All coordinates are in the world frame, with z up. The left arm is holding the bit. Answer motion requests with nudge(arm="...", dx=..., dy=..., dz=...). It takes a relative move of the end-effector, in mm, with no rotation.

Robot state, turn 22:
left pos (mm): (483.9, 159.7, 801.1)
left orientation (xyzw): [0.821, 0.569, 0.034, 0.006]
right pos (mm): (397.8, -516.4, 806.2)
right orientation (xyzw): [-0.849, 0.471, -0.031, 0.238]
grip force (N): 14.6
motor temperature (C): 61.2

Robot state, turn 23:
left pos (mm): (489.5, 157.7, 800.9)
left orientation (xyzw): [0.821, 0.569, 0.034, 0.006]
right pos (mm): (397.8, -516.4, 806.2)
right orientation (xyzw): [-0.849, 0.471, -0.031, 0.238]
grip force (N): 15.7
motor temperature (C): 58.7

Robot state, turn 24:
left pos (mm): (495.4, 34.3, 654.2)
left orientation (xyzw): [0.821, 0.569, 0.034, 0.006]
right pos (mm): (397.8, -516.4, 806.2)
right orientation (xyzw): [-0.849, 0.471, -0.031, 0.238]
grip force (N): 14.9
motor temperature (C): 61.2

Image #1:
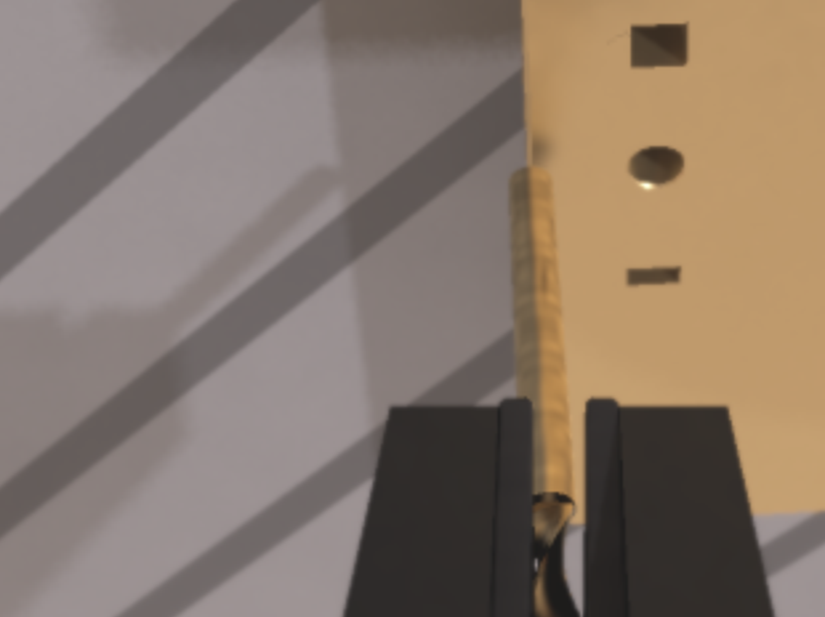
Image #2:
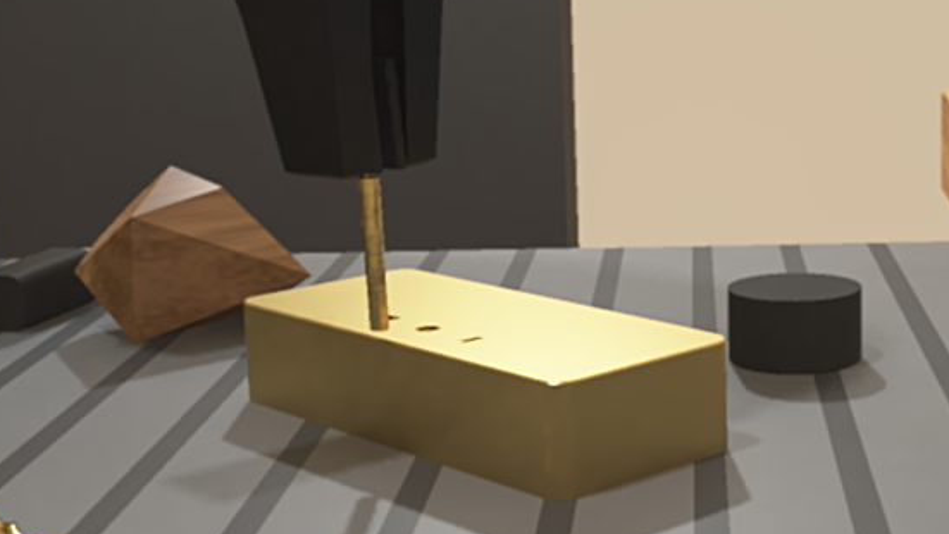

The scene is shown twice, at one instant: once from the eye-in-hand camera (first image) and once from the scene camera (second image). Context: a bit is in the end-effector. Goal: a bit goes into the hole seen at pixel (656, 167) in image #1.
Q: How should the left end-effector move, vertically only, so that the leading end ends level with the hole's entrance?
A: nudge(arm="left", dx=0.0, dy=0.0, dz=-1.2)
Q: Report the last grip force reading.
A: 14.9 N
